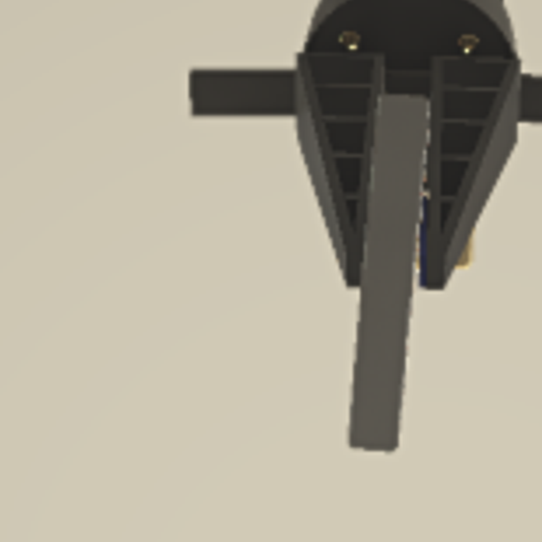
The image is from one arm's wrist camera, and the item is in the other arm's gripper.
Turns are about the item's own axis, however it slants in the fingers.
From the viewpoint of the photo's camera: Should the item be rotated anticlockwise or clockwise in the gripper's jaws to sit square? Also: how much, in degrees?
4° anticlockwise
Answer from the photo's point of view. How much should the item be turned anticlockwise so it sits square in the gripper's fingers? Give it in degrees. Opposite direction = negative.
4
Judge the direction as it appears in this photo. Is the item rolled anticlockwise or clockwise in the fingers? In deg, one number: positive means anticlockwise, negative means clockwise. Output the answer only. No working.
-4
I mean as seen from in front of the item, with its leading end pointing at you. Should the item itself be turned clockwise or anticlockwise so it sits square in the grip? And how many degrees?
4° anticlockwise
